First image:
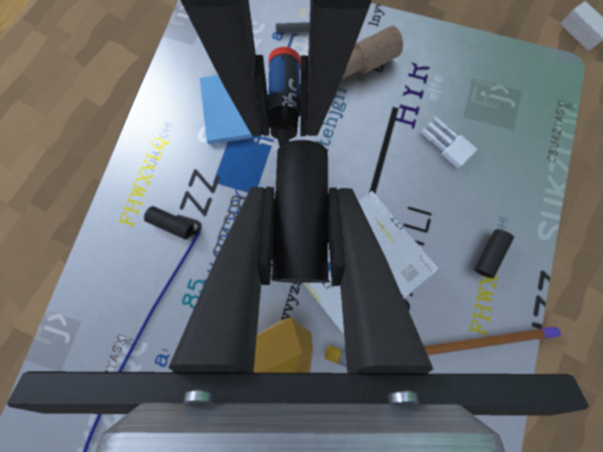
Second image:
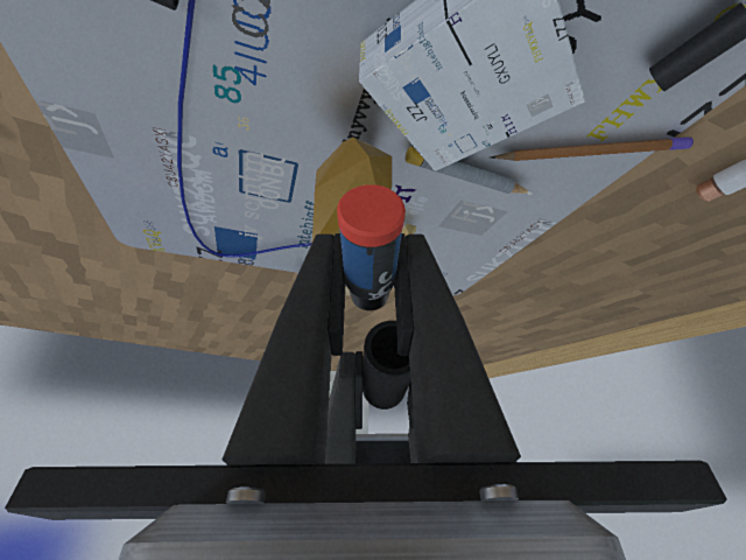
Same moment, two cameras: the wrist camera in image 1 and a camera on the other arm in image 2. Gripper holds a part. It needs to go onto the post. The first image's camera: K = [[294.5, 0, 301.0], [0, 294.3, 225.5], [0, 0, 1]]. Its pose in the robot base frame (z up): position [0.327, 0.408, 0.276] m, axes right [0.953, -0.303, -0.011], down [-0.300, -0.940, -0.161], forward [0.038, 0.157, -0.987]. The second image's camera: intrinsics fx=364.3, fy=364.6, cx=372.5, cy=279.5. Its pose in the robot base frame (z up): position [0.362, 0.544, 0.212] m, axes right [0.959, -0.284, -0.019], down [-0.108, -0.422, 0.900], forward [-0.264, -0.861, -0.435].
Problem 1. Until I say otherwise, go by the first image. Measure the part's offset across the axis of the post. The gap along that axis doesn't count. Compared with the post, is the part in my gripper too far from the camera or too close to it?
It's too close to the camera.
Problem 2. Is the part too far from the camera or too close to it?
Too close to the camera, by 10.0 mm.
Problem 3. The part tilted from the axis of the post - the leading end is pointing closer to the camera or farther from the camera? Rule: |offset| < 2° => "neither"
neither
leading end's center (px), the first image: (302, 152)
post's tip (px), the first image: (283, 145)
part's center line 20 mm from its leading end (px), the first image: (301, 210)
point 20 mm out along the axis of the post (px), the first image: (282, 196)
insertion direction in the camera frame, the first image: [0.00, -0.97, 0.24]
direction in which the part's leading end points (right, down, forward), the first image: [0.02, -0.97, 0.26]
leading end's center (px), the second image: (393, 346)
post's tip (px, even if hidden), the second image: (369, 302)
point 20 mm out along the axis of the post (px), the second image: (369, 330)
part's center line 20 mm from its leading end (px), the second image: (388, 368)
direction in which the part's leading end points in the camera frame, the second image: [0.04, -0.52, -0.85]
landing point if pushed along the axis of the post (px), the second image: (395, 335)
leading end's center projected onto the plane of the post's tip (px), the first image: (302, 130)
